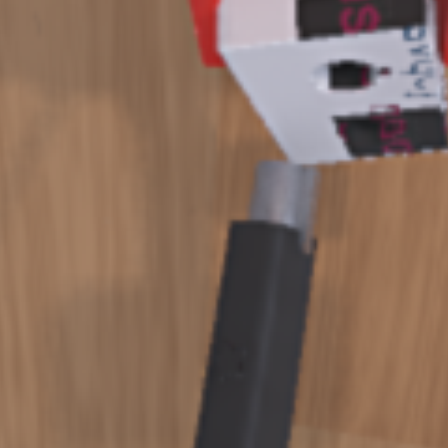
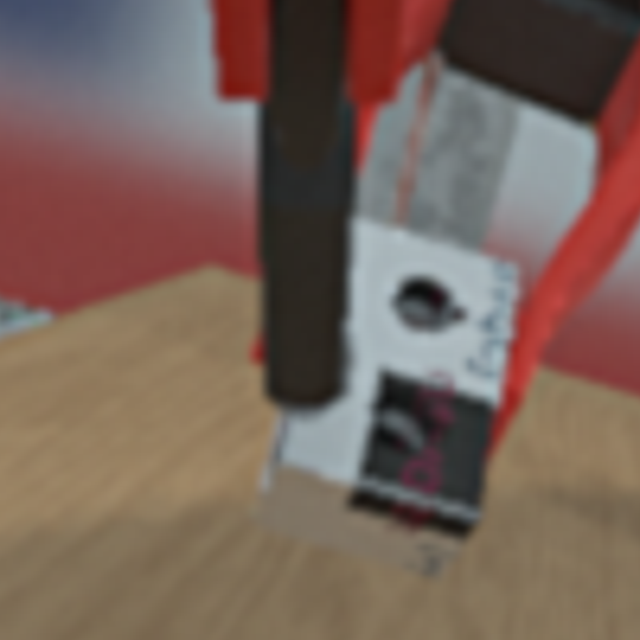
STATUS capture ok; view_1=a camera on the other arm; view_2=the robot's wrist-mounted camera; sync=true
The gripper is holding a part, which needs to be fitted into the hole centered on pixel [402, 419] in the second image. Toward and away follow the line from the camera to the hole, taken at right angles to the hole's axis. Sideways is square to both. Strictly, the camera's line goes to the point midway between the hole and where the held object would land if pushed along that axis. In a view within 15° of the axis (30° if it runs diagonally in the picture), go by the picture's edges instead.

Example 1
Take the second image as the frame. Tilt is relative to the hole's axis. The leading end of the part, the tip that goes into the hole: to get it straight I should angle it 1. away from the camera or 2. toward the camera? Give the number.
2

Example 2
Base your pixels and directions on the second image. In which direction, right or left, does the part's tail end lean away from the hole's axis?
left

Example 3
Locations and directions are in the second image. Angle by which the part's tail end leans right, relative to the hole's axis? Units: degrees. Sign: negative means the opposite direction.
-9

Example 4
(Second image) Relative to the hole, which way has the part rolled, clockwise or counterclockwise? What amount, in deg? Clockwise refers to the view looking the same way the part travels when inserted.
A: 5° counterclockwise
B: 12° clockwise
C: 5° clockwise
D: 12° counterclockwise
D

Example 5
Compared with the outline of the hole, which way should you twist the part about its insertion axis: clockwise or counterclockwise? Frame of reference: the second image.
Twist it clockwise.

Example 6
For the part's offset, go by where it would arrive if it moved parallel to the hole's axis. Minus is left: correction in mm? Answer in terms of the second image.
12.2 mm

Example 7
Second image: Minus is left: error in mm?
-12.2 mm
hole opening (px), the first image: (366, 132)
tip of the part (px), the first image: (284, 167)
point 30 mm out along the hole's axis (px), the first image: (376, 339)
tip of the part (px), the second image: (304, 389)
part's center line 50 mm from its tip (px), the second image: (307, 150)
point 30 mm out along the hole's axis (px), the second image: (473, 285)
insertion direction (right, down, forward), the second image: [-0.21, 0.59, 0.78]
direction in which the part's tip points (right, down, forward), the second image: [-0.01, 0.55, 0.84]
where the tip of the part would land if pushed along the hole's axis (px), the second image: (298, 403)
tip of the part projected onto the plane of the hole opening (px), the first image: (284, 145)

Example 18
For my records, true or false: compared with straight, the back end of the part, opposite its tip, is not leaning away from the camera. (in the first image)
False

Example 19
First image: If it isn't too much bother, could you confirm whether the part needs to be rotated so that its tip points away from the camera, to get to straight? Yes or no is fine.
Yes

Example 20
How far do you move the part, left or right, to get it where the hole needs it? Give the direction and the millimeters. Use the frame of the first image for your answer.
12.2 mm right

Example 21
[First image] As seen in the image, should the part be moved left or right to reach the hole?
Right
